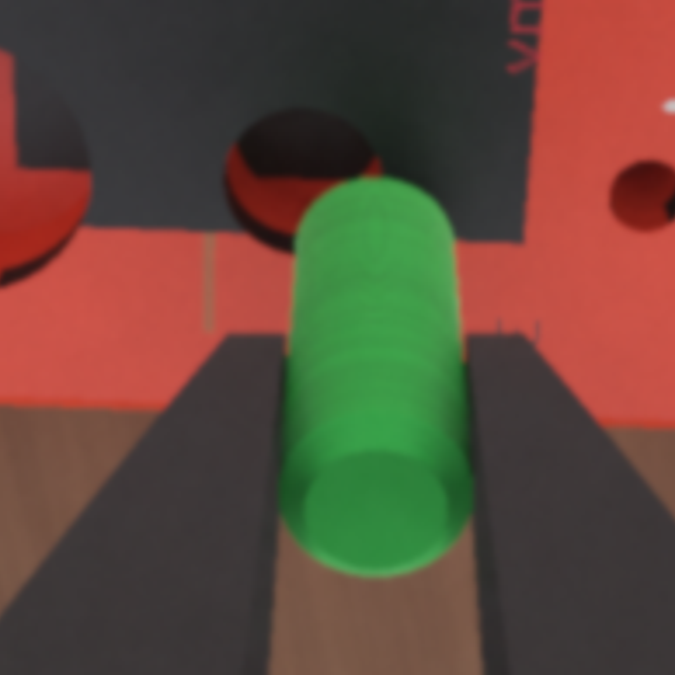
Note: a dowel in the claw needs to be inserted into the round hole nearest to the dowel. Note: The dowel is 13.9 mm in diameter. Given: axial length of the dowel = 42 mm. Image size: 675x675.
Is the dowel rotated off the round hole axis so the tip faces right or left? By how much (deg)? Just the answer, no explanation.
0.3° left
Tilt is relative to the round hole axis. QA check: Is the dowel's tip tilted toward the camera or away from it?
The tip is tilted 3.7° toward the camera.
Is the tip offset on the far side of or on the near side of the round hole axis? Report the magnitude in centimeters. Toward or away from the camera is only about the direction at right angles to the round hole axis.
0.4 cm to the far side
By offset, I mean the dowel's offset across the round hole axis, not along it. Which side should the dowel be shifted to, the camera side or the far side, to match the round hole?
The camera side, 4 mm.
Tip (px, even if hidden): (374, 240)
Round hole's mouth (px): (302, 183)
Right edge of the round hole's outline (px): (381, 186)
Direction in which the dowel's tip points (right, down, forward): [0.00, -0.46, 0.89]
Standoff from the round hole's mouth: 0.3 cm
